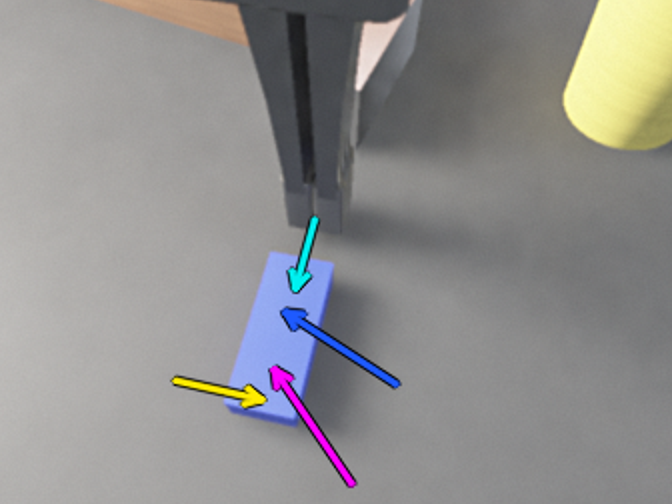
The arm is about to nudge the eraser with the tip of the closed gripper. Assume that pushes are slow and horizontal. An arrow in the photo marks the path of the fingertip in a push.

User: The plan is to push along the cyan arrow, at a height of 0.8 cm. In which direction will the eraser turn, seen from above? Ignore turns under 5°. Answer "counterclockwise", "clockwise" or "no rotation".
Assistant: no rotation
